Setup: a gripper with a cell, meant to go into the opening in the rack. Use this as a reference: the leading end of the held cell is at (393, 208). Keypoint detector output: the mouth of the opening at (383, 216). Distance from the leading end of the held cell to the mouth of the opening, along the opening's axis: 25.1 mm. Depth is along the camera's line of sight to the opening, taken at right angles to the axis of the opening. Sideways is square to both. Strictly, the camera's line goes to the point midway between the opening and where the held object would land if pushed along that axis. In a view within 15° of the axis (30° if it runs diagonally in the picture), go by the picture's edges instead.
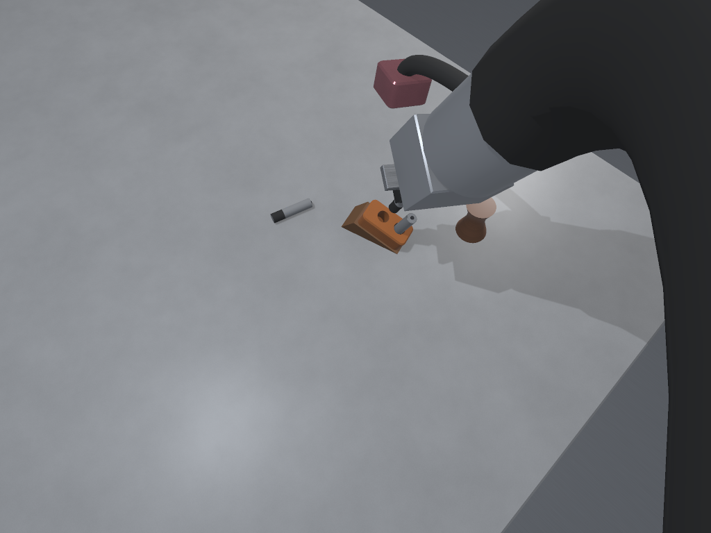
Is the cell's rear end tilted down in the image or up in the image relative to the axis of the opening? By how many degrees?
Up, 0.2°
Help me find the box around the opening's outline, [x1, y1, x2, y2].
[377, 210, 389, 222]
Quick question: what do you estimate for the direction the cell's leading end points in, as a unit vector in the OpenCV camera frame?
[-0.37, 0.33, 0.87]
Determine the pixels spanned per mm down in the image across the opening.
1.0
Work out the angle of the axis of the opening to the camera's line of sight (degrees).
31.1°
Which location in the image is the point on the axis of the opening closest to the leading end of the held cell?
(393, 206)
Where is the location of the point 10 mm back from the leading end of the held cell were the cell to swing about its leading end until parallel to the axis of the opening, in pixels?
(397, 204)
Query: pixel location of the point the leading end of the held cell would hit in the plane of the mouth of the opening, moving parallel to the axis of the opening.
(383, 218)
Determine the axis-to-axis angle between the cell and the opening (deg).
5.2°
